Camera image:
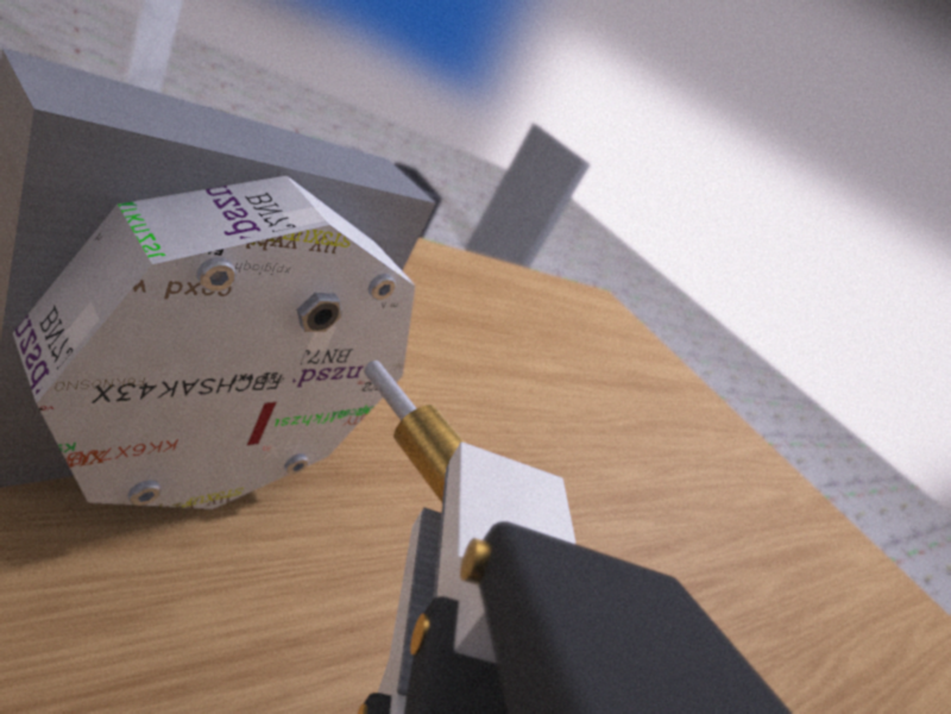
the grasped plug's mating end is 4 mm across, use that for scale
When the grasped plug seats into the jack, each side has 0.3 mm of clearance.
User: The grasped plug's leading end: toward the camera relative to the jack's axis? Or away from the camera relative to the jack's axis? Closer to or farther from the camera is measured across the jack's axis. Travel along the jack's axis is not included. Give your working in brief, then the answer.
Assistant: Tip at (370, 366), jack at (323, 316)
Gap along the axis ≈ 17.7 mm
Pushed straight in, it lands at (331, 316)
Its miss has a component of 5.1 px away from the camera
Scale that way ≈ 2.94 px/mm
Offset = 5.1 / 2.94 = 1.7 mm
Answer: away
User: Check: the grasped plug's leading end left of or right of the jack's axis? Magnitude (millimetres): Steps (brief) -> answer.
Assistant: Tip at (370, 366), jack at (323, 316)
Gap along the axis ≈ 17.7 mm
Pushed straight in, it lands at (331, 316)
Its miss has a component of 7.0 px right
Scale that way ≈ 4.42 px/mm
Offset = 7.0 / 4.42 = 1.6 mm
Answer: 1.6 mm right
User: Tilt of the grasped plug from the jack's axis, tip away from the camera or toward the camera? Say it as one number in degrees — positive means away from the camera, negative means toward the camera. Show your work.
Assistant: If it were straight, the grasped plug would be seen about 55° from end-on
It's seen about 55° from end-on
Its rear end leans 55 - 55 = 0°
Answer: 0
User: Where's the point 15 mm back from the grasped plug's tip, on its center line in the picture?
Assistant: (408, 413)
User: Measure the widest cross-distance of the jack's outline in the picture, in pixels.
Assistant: 21
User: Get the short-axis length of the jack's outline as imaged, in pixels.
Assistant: 14
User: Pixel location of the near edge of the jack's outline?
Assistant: (318, 311)
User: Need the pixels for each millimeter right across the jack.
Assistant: 4.5
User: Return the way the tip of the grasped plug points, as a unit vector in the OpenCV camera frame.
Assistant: [-0.59, -0.64, 0.49]
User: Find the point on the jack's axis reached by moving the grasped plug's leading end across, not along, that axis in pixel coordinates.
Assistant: (361, 366)
